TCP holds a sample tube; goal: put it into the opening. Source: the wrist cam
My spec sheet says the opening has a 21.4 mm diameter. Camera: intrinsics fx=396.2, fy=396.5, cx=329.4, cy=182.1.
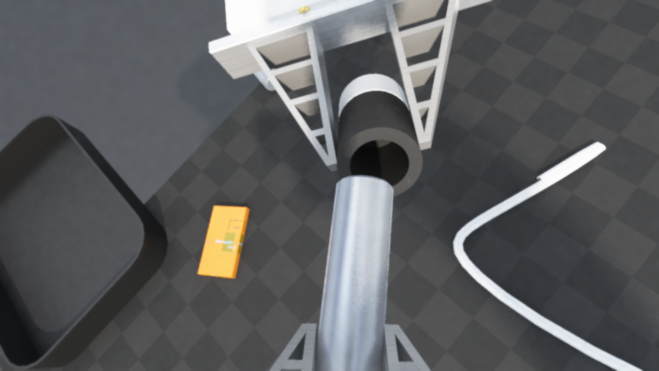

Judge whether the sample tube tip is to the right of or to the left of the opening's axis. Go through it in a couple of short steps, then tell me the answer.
Tip at (364, 185), opening at (379, 165)
Gap along the axis ≈ 13.3 mm
Pushed straight in, it lands at (363, 164)
Its miss has a component of 15.5 px to the left
Scale that way ≈ 2.79 px/mm
Offset = 15.5 / 2.79 = 5.6 mm
So: Left

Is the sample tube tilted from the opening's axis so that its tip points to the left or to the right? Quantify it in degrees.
Right, 9 degrees

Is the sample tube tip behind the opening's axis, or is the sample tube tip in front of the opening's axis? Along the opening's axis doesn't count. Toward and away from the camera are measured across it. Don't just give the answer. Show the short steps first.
Tip at (364, 185), opening at (379, 165)
Gap along the axis ≈ 13.3 mm
Pushed straight in, it lands at (363, 164)
Its miss has a component of 2.7 px toward the viewer
Scale that way ≈ 2.33 px/mm
Offset = 2.7 / 2.33 = 1.2 mm
So: In front

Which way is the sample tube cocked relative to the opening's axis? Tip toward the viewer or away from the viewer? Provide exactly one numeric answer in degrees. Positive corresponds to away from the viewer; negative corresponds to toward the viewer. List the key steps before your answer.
If it were straight, the sample tube would be seen about 36° from end-on
It's seen about 67° from end-on
Its back end leans 67 - 36 = 31° away from the viewer, so its tip points toward the viewer
So: -31

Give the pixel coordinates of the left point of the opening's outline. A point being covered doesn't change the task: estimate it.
(349, 168)

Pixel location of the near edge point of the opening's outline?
(377, 139)

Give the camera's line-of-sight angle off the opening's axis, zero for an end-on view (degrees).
33 degrees

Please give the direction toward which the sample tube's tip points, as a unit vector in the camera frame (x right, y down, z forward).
[0.12, -0.92, 0.38]

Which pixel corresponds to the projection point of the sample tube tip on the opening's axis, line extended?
(381, 187)

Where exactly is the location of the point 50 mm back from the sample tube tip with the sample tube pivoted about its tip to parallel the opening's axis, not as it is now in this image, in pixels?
(372, 313)

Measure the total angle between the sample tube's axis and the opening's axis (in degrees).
32 degrees
